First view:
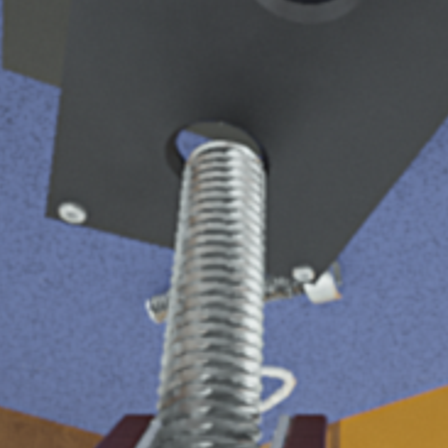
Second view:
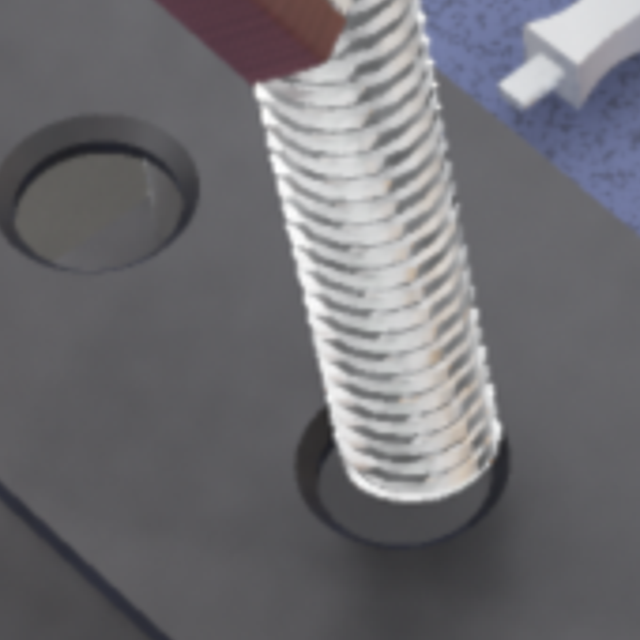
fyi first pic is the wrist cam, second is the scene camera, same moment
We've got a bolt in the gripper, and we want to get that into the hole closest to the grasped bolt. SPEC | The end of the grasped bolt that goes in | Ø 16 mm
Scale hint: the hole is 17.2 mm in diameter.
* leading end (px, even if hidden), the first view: [226, 169]
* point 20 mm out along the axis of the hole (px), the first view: [208, 237]
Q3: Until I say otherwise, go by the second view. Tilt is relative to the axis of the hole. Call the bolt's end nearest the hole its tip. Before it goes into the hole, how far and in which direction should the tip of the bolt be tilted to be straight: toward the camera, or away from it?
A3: 6° away from the camera
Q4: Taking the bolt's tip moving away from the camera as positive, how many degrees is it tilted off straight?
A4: -6°
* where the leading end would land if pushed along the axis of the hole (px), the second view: [421, 455]
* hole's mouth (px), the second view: [402, 462]
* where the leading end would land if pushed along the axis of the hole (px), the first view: [226, 165]
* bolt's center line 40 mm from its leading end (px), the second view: [358, 146]
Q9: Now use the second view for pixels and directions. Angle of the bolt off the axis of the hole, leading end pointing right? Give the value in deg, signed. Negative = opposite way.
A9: +4
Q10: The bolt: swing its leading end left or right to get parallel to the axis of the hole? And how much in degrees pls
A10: left, 4 deg
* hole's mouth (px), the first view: [218, 160]
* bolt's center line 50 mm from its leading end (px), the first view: [212, 371]
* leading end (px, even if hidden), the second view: [421, 448]
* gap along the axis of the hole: 1 mm
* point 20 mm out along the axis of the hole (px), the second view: [389, 332]
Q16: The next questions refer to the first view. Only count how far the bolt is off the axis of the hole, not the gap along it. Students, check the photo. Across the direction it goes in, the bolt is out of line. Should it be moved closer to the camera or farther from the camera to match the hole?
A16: Closer
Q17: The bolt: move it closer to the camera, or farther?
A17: Closer
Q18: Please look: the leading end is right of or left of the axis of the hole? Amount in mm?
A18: right, 2 mm
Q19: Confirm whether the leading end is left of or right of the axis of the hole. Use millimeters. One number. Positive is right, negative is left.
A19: +2
